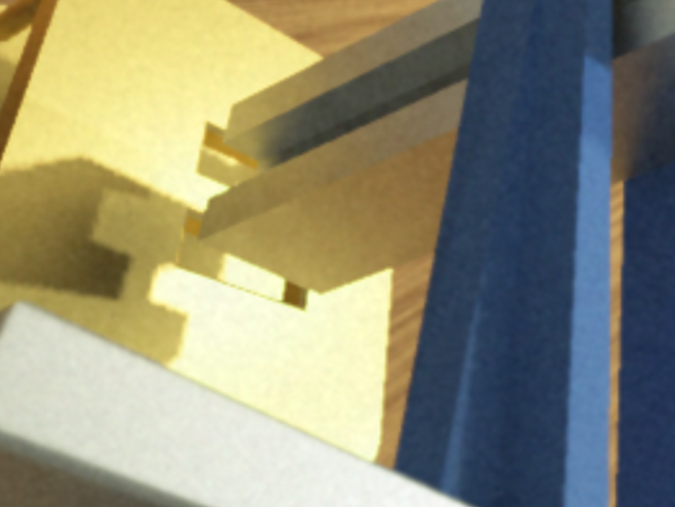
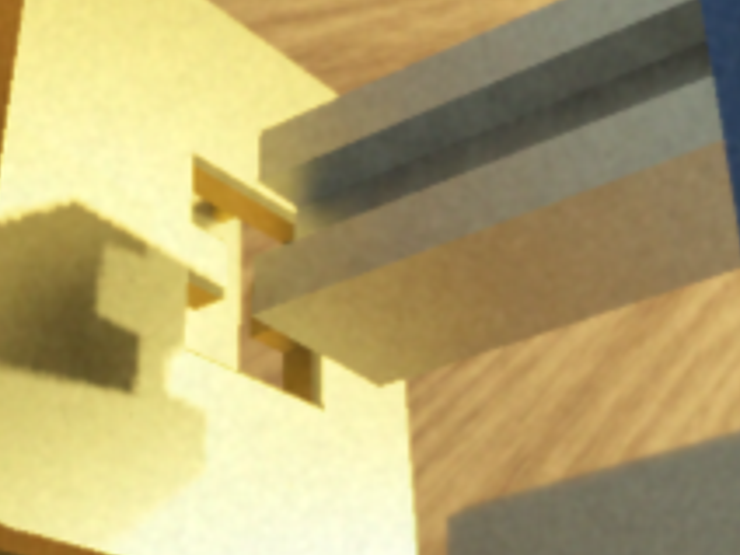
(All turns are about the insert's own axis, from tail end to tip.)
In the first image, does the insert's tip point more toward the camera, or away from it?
Away
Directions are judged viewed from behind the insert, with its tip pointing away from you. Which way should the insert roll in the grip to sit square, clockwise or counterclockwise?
Clockwise
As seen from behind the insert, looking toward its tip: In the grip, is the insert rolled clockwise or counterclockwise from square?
Counterclockwise
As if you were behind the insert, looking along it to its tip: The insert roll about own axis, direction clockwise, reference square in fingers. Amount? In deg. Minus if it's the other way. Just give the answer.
-6
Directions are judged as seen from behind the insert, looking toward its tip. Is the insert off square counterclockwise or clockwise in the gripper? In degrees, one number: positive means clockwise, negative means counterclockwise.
-6
